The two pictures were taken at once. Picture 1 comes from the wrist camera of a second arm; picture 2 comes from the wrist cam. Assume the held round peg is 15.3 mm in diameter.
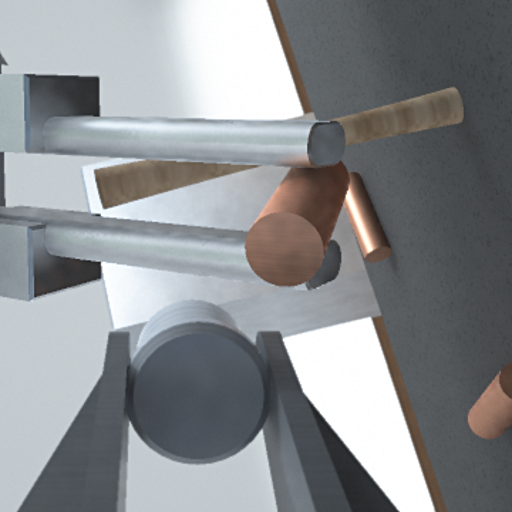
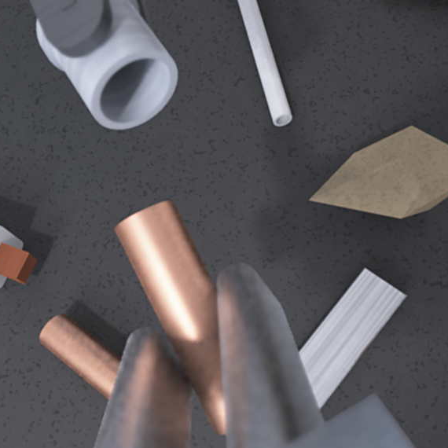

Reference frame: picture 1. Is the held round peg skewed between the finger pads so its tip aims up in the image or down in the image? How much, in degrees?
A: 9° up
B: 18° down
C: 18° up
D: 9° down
D
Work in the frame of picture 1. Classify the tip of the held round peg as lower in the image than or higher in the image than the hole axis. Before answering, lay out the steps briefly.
Tip at (283, 250), hole at (191, 353)
Gap along the axis ≈ 13.1 mm
Pushed straight in, it lands at (295, 261)
Its miss has a component of 91.4 px up in the image
Scale that way ≈ 5.47 px/mm
Offset = 91.4 / 5.47 = 16.7 mm
Final answer: Higher
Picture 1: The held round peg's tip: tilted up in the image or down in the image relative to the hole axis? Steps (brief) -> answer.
Tip at (283, 250)
50 mm back along its center line: (316, 184)
If it were straight, that would be at (253, 219)
The difference has a component of 36.0 px up in the image
At about 3.98 px/mm, that's 36.0 / 3.98 = 9.0 mm
Its tail end leans asin(9.0 / 50) = 10° that way, so its tip points down in the image
Final answer: Down
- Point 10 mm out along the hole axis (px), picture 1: (189, 338)
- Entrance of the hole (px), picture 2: (135, 92)
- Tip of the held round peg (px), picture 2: (143, 215)
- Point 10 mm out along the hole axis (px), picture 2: (159, 126)
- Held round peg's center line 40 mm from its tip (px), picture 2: (218, 366)
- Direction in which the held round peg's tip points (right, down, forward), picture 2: [-0.44, -0.90, -0.02]
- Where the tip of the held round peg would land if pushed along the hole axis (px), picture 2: (118, 174)
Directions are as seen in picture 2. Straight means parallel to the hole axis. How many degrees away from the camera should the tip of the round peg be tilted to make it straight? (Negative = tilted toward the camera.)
20°
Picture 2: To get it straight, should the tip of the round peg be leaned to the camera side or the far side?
Lean it 20° to the far side.
